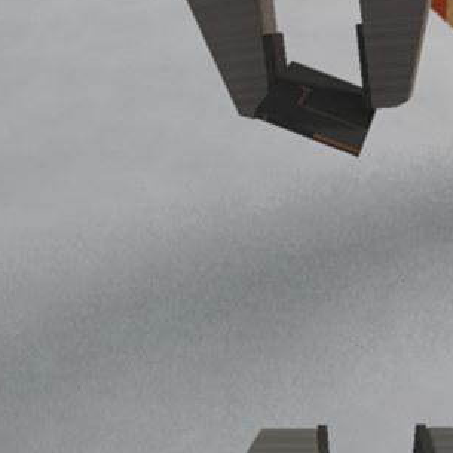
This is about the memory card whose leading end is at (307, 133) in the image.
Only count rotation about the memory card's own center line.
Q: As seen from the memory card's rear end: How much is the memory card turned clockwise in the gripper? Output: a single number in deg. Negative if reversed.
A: -27.1
